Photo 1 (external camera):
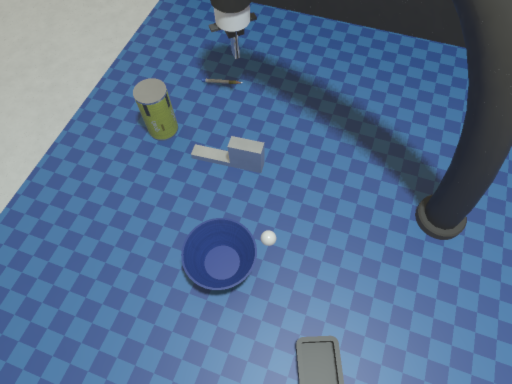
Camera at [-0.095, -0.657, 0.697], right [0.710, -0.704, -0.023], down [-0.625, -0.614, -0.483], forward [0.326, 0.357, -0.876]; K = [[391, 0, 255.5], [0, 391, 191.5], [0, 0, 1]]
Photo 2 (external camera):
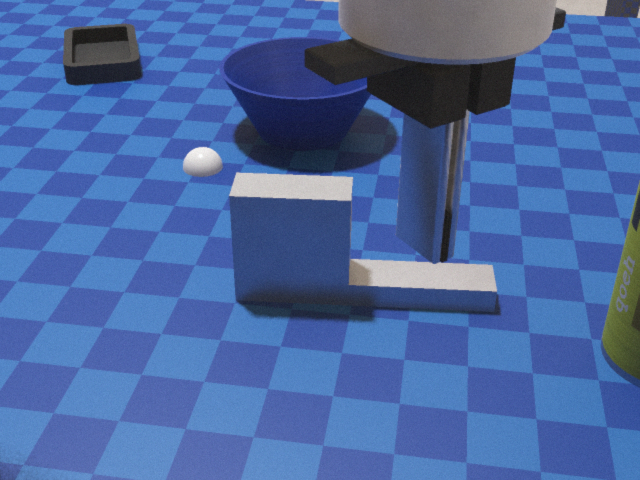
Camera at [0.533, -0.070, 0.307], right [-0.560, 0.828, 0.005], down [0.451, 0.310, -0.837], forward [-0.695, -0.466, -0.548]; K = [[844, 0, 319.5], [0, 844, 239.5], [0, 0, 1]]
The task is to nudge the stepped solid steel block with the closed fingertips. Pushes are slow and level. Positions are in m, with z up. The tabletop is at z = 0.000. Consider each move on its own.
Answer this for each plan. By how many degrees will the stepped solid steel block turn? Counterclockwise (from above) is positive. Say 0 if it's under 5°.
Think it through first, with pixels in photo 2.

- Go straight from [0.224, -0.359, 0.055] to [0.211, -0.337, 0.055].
Center of mass: [320, 249]
Path: [202, 208] to [246, 209]
Looking along the push, its line passes 0.001 m left of the center of mass.
That leaves almost no lever to turn it.
Answer: 0

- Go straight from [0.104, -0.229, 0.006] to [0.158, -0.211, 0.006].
Center of mass: [320, 249]
Path: [488, 254] to [477, 307]
Looking along the push, its line passes 0.094 m left of the center of mass.
Pushing on the left turns it clockwise.
Answer: -19

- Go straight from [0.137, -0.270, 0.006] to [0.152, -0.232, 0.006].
Center of mass: [320, 249]
Path: [406, 256] to [450, 289]
Looking along the push, its line passes 0.061 m left of the center of mass.
Pushing on the left turns it clockwise.
Answer: -14

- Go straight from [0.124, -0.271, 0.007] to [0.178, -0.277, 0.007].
Center of mass: [320, 249]
Path: [414, 246] to [363, 283]
Looking along the push, its line passes 0.022 m left of the center of mass.
Pushing on the left turns it clockwise.
Answer: -20
